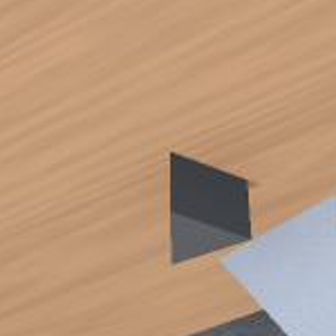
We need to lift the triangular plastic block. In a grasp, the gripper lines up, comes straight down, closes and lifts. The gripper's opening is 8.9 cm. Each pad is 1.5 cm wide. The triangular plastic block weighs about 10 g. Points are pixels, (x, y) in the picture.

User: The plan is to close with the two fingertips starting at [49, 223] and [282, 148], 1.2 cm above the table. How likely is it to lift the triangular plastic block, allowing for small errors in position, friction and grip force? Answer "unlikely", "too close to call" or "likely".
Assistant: too close to call
